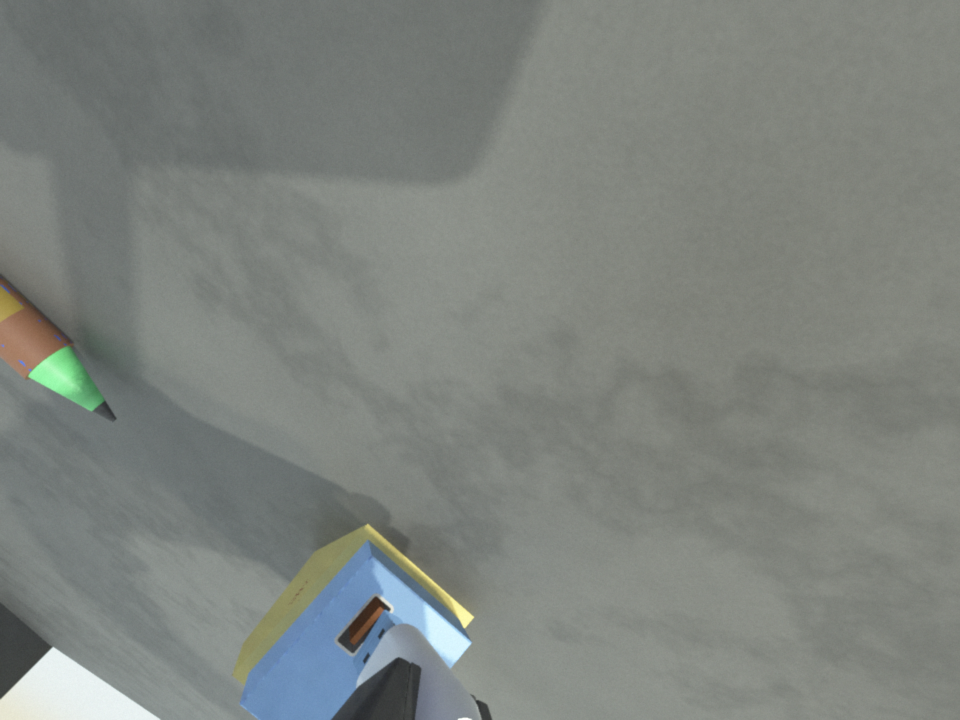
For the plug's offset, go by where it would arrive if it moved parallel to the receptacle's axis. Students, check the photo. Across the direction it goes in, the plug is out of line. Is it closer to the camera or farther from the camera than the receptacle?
Farther
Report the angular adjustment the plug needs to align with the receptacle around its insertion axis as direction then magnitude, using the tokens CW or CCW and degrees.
CW 8.4
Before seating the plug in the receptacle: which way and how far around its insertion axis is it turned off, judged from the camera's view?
counterclockwise 8.4°
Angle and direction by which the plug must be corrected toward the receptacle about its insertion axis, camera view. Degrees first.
8.4° clockwise
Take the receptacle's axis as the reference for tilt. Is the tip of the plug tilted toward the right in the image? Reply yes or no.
no
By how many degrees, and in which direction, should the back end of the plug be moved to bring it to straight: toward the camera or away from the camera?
2.4°, toward the camera
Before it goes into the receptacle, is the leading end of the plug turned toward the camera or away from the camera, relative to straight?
toward
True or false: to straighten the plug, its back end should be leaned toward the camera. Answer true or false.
true
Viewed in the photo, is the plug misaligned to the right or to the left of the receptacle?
Right
